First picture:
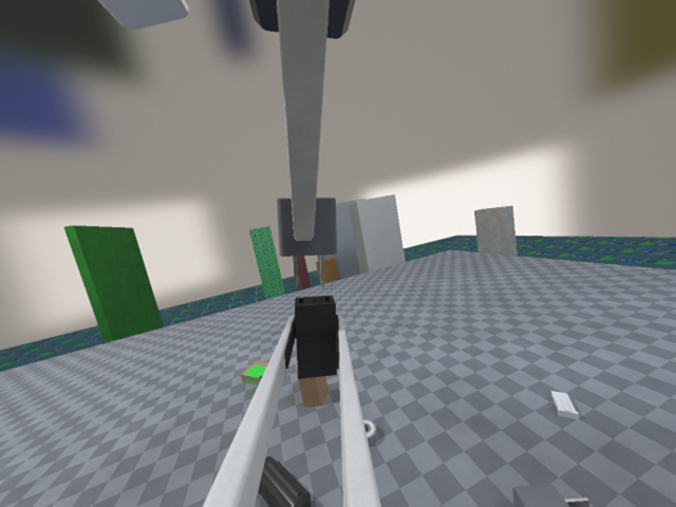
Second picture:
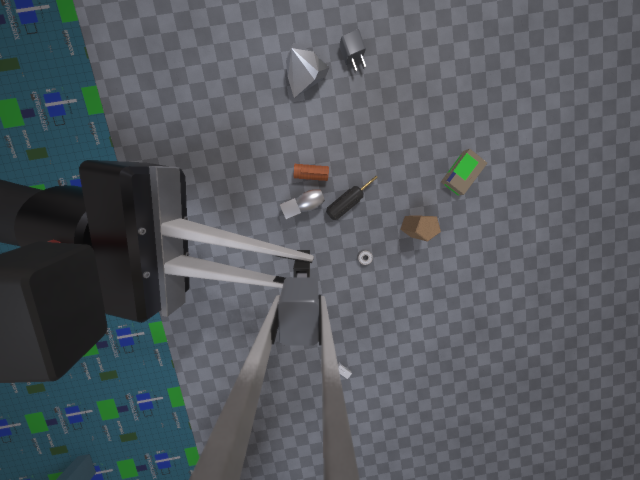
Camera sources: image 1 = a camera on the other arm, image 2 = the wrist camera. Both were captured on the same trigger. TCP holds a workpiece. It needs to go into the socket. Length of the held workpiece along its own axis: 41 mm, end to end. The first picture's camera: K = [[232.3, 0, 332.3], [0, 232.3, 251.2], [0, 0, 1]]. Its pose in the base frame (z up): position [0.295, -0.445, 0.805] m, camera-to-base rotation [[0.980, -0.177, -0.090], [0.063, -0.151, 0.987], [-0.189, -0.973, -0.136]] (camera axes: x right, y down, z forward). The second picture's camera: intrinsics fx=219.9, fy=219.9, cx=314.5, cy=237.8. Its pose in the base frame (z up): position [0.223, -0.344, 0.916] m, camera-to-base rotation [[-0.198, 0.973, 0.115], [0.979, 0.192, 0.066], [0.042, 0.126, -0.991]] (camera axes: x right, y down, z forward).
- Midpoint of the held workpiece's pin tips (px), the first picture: [309, 286]
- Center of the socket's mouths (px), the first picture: [314, 299]
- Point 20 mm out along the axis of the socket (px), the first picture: [313, 259]
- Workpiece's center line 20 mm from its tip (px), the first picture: [308, 245]
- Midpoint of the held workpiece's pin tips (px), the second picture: [302, 282]
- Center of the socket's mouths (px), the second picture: [301, 281]
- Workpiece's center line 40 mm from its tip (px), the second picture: [298, 322]
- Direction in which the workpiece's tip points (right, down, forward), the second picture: [-0.01, -0.29, 0.96]
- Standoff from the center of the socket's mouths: 6 mm
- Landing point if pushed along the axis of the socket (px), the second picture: [302, 278]
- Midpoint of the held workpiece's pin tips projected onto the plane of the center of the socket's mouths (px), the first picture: [310, 299]
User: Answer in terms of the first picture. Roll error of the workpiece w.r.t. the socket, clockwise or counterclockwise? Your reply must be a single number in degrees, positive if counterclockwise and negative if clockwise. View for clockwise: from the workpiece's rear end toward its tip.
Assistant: 0
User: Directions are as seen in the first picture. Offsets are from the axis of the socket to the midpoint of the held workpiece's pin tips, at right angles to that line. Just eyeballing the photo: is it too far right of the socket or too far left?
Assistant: It's too far left.
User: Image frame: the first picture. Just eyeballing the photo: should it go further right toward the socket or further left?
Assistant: It should go further right.
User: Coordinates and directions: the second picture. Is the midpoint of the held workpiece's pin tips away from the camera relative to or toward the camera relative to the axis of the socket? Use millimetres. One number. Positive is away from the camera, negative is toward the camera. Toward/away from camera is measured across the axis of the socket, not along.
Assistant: -2
